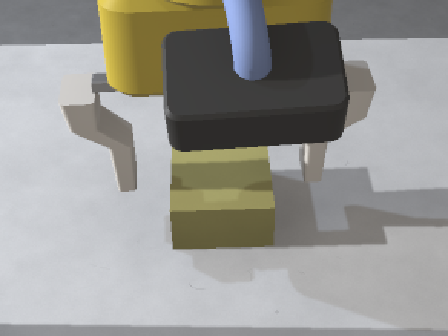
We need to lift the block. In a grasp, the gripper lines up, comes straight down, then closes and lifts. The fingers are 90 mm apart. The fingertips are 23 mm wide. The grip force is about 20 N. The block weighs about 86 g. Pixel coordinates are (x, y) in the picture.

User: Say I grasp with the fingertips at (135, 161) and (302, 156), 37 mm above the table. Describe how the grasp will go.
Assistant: The fingers miss it, and close on air.
